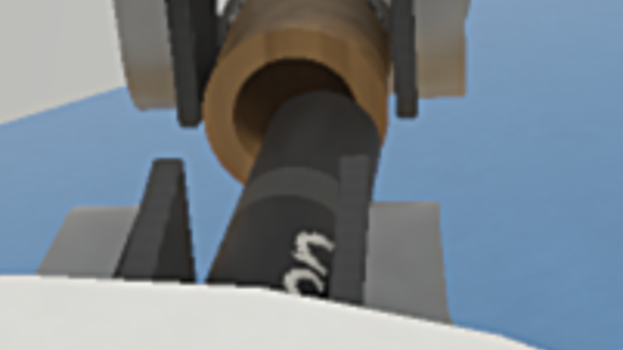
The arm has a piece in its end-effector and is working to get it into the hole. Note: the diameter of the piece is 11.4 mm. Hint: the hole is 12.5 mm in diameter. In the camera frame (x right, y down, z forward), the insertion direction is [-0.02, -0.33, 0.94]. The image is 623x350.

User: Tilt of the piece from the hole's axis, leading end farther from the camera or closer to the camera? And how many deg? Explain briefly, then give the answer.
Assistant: If it were straight, the piece would be seen about 21° from end-on
It's seen about 24° from end-on
Its back end leans 24 - 21 = 3° farther from the camera, so its leading end points closer to the camera
=> Closer, 3 deg
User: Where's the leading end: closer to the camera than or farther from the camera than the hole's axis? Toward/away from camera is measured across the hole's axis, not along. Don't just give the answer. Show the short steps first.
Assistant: Leading end at (324, 141), hole at (295, 117)
Gap along the axis ≈ 1.1 mm
Pushed straight in, it lands at (325, 137)
Its miss has a component of 16.1 px farther from the camera
Scale that way ≈ 9.48 px/mm
Offset = 16.1 / 9.48 = 1.7 mm
=> Farther
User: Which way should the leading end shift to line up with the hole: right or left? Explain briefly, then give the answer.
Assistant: Leading end at (324, 141), hole at (295, 117)
Gap along the axis ≈ 1.1 mm
Pushed straight in, it lands at (325, 137)
Its miss has a component of 32.3 px right
Scale that way ≈ 10.17 px/mm
Offset = 32.3 / 10.17 = 3.2 mm
=> Left
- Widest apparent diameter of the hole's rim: 127 px
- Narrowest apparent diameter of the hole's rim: 118 px
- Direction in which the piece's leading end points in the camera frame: [0.06, -0.37, 0.93]
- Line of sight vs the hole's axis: 20 deg
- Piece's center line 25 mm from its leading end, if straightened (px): (310, 252)
